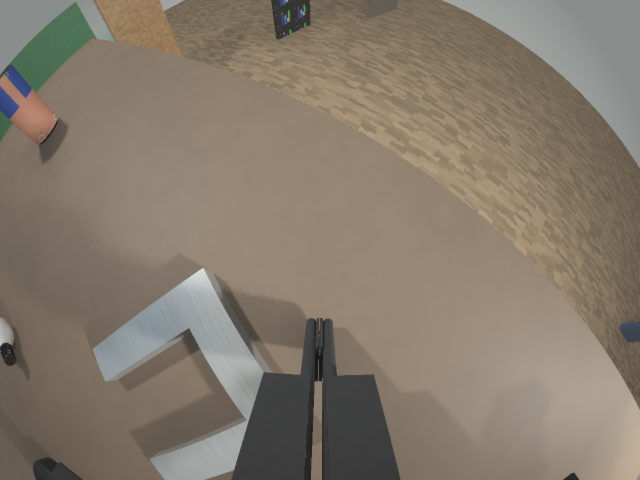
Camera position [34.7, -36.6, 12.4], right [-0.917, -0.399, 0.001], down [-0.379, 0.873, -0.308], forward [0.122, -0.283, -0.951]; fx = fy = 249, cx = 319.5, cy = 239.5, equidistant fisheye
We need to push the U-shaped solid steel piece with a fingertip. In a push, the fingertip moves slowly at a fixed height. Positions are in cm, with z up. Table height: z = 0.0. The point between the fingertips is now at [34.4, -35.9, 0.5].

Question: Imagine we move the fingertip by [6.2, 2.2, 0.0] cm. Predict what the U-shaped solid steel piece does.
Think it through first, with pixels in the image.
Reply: The push goes from [319, 335] to [192, 318].
In the image, it goes mostly left.
The center of mass is at [192, 387].
The push's line passes above the center of mass.
Pushing left, above the center of mass, turns it counterclockwise.
Answer: It slides, and turns counterclockwise by about 25° (seen from above).

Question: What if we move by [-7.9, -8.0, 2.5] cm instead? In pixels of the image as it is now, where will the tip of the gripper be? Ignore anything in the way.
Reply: [521, 233]
